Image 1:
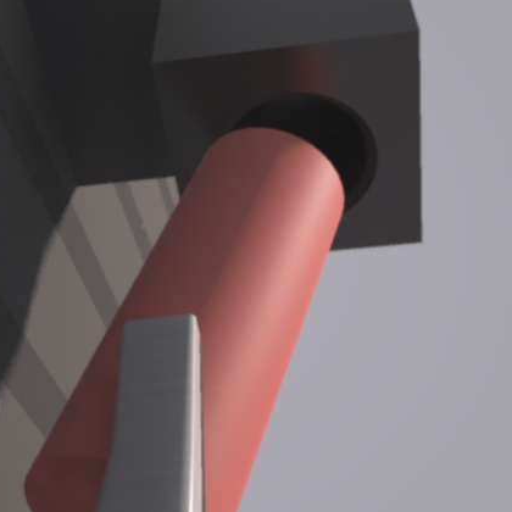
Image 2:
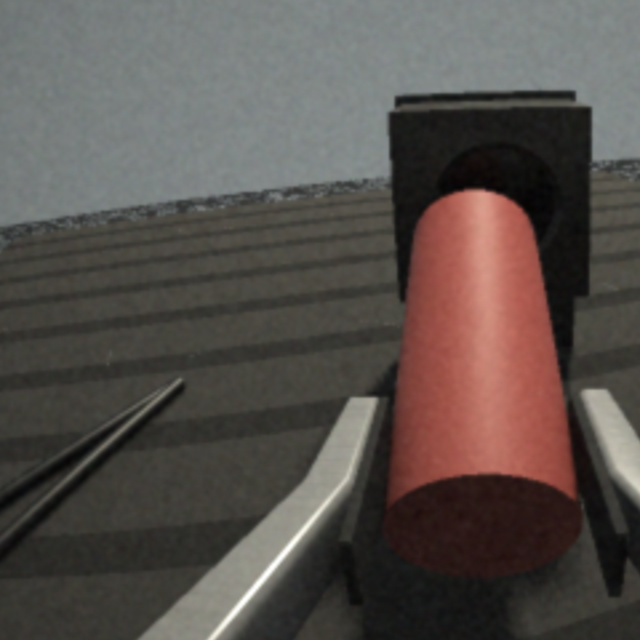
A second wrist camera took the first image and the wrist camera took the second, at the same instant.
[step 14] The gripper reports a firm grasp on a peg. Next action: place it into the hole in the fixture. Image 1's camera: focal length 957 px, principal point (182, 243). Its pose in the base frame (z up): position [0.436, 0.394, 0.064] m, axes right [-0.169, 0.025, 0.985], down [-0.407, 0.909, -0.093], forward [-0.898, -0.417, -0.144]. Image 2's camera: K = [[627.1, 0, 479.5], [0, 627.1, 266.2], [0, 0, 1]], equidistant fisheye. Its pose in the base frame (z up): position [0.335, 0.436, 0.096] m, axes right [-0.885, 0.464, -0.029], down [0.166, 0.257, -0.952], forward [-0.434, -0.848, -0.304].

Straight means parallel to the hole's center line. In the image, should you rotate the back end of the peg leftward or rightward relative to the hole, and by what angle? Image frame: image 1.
Rightward, 16°

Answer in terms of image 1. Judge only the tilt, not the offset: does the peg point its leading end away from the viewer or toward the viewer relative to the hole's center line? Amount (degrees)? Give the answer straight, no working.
1° toward

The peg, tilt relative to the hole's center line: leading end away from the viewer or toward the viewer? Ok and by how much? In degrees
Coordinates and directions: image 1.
1° toward

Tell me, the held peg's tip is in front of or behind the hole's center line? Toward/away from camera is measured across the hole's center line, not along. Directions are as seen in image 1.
In front
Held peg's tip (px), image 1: (269, 190)
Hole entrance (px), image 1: (294, 163)
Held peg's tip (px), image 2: (474, 244)
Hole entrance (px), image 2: (497, 207)
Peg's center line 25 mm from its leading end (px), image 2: (476, 309)
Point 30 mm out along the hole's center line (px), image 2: (503, 236)
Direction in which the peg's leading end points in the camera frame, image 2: [-0.02, -0.56, 0.83]
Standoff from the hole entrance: 17.9 mm
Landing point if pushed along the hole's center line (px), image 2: (473, 226)
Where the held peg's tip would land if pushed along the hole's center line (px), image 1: (268, 140)

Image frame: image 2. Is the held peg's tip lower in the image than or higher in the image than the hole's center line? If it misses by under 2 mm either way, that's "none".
Lower

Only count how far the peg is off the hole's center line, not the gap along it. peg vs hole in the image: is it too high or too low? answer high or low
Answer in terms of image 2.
low

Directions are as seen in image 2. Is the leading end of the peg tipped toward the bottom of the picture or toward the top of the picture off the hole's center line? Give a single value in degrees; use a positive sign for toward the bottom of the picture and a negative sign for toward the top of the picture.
-16

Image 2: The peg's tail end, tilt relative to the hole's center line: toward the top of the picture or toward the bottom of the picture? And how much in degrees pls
16° down
